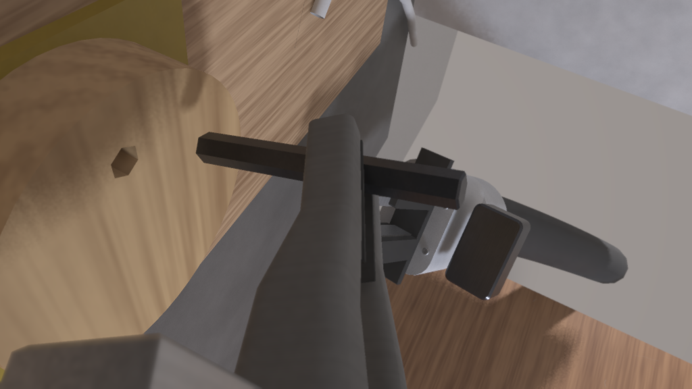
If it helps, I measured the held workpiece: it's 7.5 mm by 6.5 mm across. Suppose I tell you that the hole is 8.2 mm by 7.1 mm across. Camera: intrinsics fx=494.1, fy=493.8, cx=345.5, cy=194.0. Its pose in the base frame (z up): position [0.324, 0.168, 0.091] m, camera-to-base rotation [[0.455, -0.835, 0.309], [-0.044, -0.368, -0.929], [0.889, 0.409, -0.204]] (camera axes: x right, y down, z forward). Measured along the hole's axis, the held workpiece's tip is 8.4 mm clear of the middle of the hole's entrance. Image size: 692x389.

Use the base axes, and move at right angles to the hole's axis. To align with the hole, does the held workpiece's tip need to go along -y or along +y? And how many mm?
+y, 9.5 mm
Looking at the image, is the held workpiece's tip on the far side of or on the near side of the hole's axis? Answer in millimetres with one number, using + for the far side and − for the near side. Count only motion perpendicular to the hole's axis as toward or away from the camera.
12.4
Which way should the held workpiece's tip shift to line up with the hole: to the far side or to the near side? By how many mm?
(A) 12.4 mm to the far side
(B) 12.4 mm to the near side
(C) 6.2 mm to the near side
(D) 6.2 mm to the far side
B
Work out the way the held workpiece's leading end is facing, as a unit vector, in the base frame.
[-0.14, -0.27, -0.95]
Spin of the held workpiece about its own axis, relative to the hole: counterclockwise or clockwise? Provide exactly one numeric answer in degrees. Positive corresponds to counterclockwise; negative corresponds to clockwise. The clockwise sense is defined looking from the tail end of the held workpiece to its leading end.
18
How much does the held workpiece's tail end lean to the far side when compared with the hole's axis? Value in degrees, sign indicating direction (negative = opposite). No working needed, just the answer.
-14
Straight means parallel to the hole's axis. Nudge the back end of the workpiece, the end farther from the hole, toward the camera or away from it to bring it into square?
Away from it
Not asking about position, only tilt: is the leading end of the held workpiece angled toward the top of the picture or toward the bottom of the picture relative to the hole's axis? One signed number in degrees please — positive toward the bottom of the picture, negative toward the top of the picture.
12
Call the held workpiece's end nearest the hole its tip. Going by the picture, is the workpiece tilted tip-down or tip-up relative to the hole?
tip-down
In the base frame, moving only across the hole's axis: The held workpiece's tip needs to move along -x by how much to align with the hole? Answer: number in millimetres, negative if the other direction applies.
13.5
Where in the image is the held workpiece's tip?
[204, 147]
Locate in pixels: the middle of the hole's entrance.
[125, 161]
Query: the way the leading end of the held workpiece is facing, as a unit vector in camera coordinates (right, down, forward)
[-0.90, -0.17, 0.40]
